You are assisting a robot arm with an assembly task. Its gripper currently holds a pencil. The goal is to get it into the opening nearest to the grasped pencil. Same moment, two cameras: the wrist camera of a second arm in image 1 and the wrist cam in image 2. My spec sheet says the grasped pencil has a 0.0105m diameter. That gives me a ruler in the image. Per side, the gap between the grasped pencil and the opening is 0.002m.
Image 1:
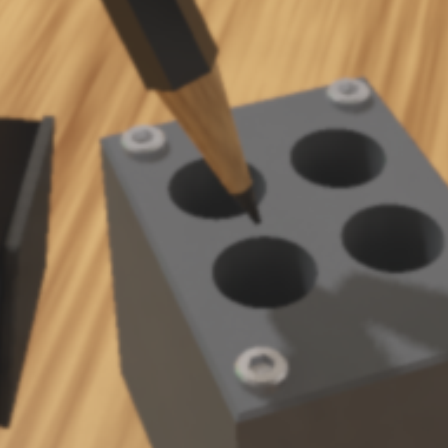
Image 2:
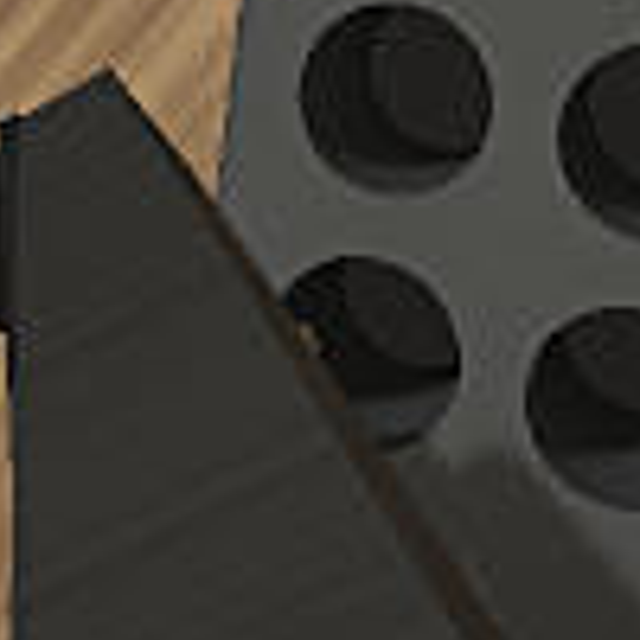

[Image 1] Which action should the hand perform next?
Tilt the pencil's rear end 22° right and 8° to the near side, pivoting on its leading end. Then slide it straight in.
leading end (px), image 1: (258, 222)
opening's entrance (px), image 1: (264, 271)
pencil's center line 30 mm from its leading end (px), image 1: (165, 34)
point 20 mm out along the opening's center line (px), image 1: (264, 157)
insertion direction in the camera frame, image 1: [0.01, 0.80, 0.61]
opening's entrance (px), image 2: (362, 354)
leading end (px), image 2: (335, 363)
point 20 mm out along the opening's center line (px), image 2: (313, 408)
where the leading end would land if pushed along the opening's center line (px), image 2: (354, 342)
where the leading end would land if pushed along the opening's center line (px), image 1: (258, 269)
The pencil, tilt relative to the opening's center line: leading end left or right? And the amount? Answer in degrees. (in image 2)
right, 16°
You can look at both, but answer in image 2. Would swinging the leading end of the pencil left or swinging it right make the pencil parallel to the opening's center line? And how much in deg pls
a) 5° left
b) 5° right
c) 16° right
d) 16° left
d
